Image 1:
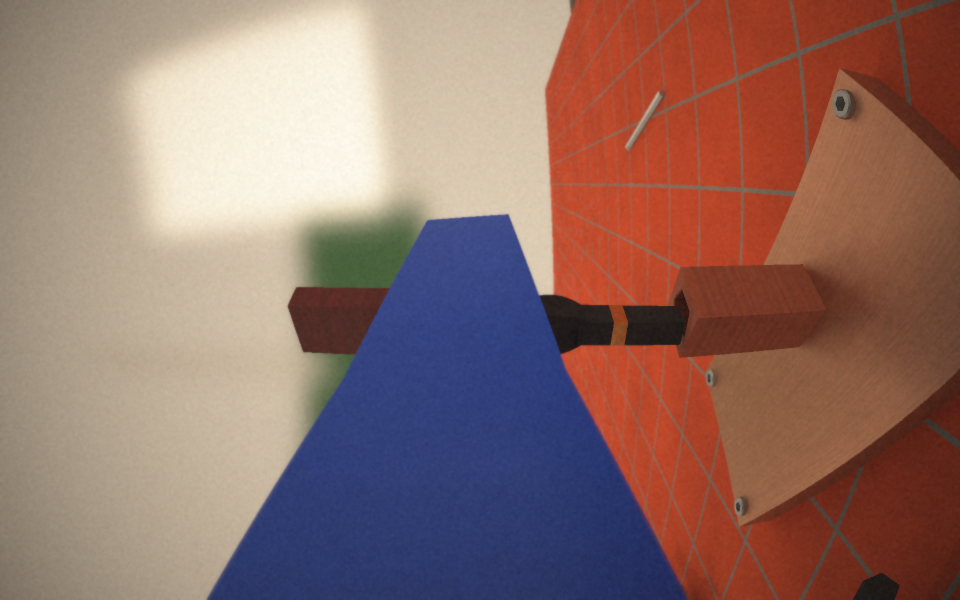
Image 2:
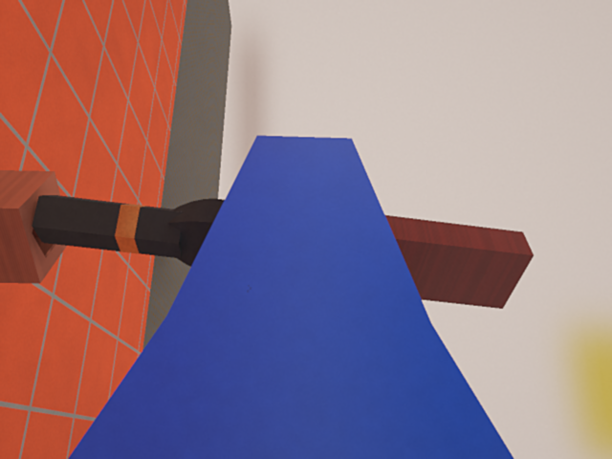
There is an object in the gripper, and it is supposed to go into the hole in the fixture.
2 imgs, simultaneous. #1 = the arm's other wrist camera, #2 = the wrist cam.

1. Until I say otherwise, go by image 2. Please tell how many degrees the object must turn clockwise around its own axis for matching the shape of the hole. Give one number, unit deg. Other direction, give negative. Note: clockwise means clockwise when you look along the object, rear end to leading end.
10
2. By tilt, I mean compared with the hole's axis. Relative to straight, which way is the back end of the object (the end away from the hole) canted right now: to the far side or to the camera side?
Far side
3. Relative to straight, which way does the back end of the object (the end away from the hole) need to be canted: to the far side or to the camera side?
Camera side
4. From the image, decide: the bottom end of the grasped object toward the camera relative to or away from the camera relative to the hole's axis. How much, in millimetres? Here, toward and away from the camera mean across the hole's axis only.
Toward, 2.6 mm
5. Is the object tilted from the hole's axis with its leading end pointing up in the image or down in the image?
Up
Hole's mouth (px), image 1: [680, 313]
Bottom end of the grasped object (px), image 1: [676, 326]
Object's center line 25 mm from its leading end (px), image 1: [562, 326]
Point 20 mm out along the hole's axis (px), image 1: [587, 317]
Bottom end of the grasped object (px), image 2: [43, 216]
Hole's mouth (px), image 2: [47, 225]
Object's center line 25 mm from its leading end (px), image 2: [199, 234]
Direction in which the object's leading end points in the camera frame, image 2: [-0.99, -0.12, -0.07]
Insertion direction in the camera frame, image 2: [-1.00, -0.02, -0.03]
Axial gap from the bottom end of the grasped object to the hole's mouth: 0.6 mm
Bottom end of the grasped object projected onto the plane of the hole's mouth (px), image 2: [40, 216]
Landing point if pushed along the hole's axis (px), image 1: [678, 326]
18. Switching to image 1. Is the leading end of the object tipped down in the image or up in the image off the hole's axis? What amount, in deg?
Down, 3°
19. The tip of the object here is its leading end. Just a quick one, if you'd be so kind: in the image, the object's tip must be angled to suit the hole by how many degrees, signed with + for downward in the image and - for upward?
-3°
